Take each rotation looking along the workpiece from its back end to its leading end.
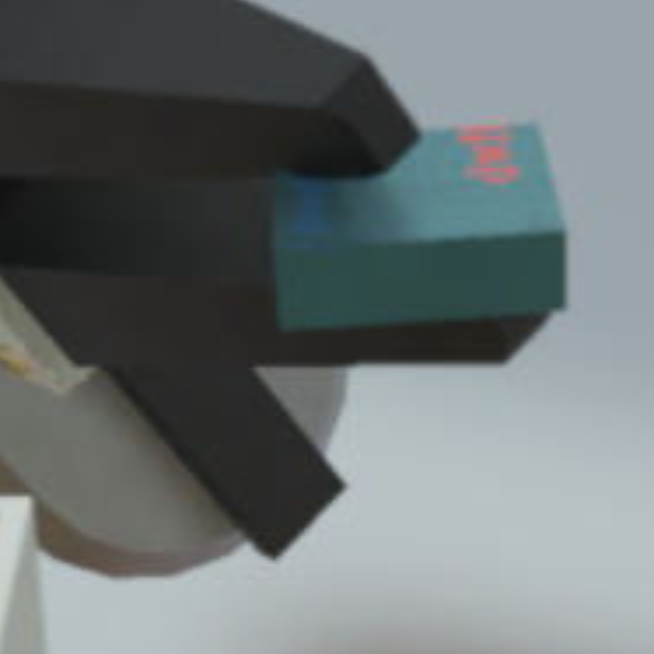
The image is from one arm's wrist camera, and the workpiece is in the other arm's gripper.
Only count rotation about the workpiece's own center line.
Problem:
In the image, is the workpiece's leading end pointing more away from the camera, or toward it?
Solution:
toward

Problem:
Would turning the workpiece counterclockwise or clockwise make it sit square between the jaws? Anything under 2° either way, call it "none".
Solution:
clockwise
